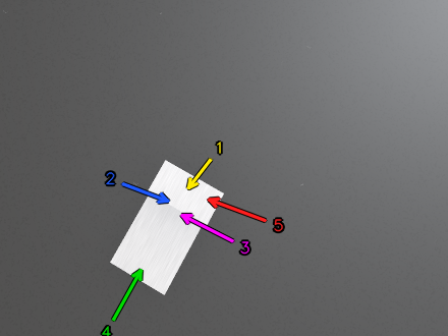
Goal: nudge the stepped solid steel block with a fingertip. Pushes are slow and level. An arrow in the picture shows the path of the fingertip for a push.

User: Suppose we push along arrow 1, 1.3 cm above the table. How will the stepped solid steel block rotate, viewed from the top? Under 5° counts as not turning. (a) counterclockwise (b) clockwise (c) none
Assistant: c
